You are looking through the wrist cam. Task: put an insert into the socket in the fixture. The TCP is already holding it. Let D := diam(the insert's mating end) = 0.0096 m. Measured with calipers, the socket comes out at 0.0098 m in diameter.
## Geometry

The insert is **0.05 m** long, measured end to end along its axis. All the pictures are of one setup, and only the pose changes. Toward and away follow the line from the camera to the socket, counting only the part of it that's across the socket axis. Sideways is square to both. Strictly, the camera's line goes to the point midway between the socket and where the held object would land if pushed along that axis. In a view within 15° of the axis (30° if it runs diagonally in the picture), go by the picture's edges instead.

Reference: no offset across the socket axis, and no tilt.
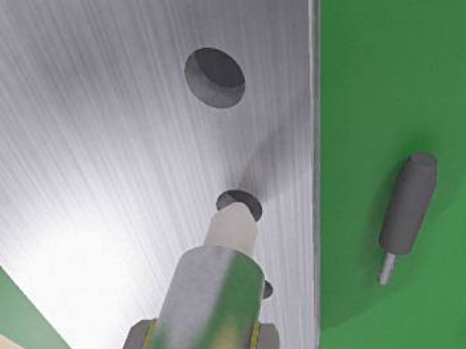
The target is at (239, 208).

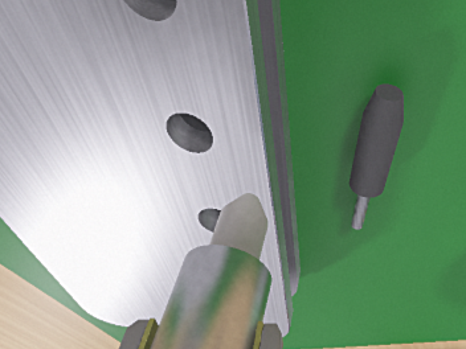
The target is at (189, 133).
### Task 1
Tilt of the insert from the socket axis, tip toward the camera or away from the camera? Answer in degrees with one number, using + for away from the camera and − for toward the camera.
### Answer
0

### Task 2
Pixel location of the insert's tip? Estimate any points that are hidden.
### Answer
(250, 200)

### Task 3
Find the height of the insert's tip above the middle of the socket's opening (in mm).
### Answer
12.0 mm

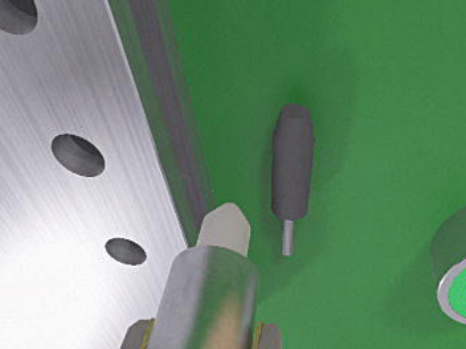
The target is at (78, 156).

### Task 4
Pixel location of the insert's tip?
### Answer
(230, 210)

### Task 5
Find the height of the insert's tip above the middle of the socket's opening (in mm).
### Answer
4.0 mm

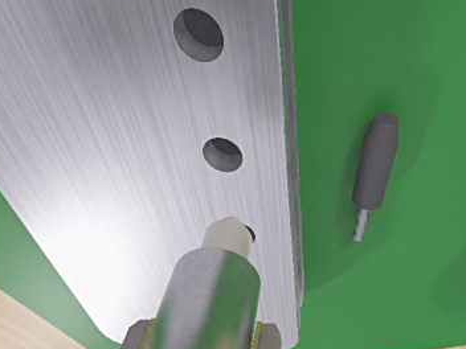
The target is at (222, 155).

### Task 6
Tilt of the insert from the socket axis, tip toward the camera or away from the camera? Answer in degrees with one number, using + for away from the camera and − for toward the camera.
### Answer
8

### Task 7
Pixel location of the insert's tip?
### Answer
(232, 223)

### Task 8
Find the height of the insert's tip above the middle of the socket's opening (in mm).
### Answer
22.5 mm

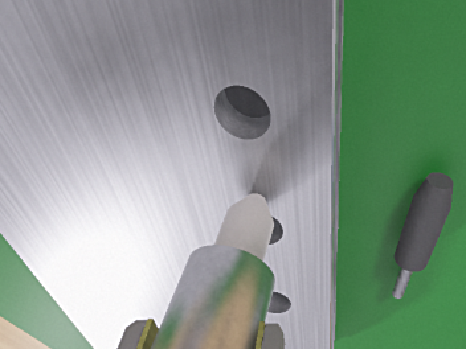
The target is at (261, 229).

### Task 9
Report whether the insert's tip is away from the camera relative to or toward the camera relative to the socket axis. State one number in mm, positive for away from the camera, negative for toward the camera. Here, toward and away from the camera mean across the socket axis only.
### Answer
-8.0

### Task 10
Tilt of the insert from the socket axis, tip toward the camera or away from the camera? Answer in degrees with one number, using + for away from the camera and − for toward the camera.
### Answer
-6

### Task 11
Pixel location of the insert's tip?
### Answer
(256, 200)

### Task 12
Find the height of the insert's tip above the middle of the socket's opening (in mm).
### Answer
0.4 mm
